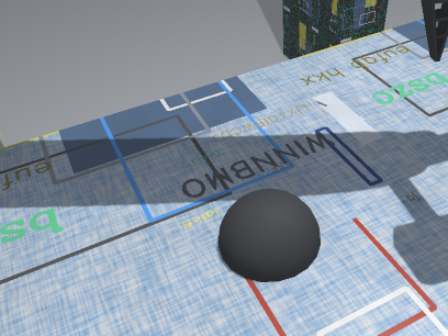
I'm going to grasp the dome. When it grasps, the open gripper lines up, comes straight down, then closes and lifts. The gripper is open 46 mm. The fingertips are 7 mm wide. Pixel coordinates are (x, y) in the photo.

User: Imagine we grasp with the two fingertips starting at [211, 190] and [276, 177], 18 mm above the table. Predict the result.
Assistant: The fingers miss it, and close on air.
